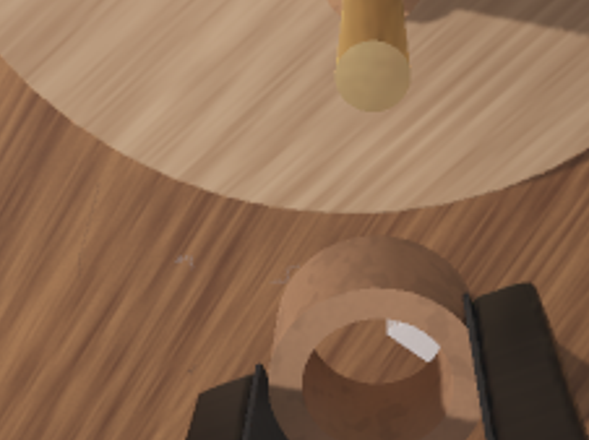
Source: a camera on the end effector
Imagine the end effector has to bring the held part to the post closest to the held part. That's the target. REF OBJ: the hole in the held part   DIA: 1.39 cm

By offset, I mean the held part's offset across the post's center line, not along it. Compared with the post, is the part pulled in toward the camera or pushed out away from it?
Pushed out
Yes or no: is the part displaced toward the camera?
No
